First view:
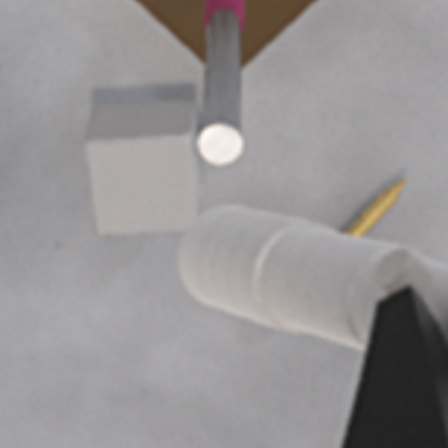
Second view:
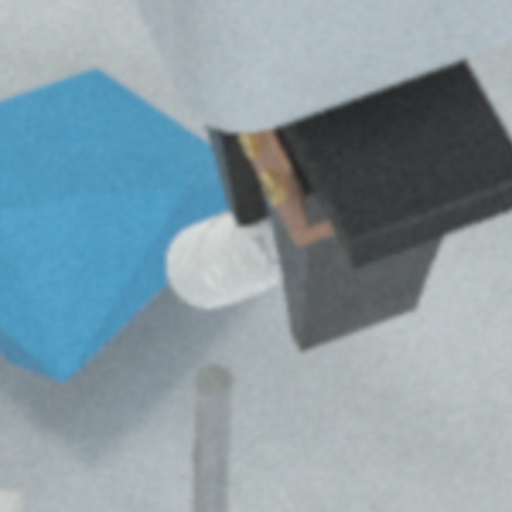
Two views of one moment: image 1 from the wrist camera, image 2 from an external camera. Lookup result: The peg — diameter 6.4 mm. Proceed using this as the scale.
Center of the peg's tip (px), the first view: [220, 144]
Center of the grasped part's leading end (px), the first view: [224, 255]
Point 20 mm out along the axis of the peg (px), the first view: [218, 203]
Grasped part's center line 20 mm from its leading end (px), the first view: [303, 277]
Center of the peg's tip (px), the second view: [214, 379]
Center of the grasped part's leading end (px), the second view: [207, 265]
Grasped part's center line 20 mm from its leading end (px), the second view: [238, 254]
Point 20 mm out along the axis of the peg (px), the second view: [216, 308]
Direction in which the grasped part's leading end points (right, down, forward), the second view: [-0.21, 0.12, 0.97]
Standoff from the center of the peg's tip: 32.5 mm
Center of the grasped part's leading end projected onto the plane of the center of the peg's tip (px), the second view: [204, 383]
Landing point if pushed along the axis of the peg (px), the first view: [227, 153]

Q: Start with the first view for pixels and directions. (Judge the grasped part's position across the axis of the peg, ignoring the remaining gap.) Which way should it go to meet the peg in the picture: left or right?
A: Left

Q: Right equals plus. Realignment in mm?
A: -1.1 mm

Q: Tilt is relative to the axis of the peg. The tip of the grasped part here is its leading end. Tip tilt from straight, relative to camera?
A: 21° away from the camera.

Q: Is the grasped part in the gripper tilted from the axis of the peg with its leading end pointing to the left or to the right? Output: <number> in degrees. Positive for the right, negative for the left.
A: -28

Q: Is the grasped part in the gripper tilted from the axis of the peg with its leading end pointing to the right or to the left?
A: Left

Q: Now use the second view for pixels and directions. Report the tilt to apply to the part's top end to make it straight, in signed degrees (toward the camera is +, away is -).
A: -32°

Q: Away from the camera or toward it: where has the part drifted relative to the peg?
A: Toward it
